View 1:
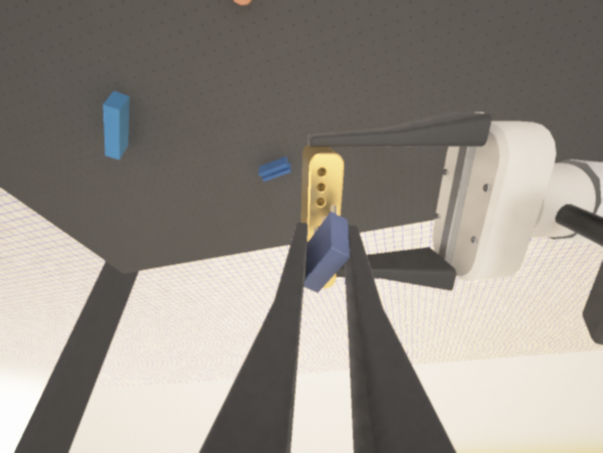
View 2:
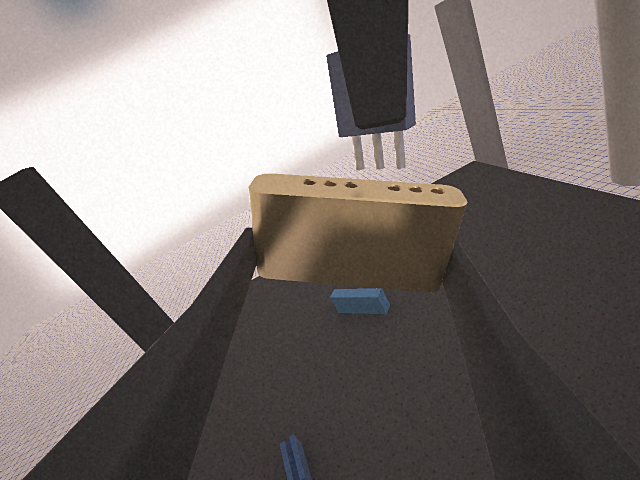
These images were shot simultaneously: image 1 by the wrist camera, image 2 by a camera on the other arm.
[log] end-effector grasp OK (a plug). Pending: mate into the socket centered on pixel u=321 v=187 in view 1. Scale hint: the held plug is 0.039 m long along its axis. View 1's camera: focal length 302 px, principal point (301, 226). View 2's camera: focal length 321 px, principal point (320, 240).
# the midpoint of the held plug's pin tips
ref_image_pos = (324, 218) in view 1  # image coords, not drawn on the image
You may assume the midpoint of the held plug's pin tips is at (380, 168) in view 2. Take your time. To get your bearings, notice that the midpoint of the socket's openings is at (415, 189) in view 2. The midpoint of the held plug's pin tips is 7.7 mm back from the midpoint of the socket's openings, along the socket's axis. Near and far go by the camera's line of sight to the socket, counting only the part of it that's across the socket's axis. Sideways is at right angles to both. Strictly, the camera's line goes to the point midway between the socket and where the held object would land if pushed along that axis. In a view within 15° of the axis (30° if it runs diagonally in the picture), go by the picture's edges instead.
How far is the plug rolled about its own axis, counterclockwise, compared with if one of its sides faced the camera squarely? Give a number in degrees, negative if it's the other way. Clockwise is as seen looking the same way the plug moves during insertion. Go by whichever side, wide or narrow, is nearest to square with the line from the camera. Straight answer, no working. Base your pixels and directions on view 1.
-31
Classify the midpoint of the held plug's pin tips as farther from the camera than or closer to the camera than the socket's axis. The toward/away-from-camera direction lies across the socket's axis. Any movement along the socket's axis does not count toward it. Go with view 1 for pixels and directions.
Farther
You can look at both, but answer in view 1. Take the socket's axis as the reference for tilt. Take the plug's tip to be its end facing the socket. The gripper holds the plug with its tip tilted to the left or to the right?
The tip is tilted to the right.
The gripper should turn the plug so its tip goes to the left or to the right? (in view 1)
So the tip goes to the left.
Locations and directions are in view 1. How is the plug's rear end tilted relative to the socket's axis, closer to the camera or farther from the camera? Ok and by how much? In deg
Farther, 8 degrees
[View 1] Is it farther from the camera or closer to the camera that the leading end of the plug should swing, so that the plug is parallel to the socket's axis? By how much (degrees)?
Farther, 8 degrees
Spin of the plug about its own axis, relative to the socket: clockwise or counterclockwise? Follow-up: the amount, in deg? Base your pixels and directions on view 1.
Clockwise, 28 degrees
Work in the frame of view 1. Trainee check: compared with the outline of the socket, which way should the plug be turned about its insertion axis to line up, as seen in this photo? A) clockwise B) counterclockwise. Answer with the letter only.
B
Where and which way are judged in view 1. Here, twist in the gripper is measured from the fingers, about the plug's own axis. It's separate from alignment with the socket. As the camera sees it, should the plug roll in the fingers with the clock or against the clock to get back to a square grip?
against the clock
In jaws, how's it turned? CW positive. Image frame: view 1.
+28°
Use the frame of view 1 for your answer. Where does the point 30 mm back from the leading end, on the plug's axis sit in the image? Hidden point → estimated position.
(324, 257)
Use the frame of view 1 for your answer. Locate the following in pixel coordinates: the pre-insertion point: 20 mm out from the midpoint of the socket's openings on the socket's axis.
(327, 199)
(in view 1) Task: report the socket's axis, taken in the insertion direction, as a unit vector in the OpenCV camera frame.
[-0.08, -0.38, 0.92]
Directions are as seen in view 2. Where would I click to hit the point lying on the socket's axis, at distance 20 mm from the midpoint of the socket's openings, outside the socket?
(427, 135)
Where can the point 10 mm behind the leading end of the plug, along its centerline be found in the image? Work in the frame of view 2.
(376, 140)
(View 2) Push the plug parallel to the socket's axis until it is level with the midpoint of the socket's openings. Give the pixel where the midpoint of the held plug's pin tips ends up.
(377, 187)
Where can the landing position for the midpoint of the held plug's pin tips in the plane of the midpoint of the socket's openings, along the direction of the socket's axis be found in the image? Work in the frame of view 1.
(322, 213)
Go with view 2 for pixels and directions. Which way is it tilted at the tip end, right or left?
right
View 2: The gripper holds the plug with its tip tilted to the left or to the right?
The tip is tilted to the right.
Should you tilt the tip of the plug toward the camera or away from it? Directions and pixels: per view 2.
away
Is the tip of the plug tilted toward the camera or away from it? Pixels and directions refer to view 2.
toward
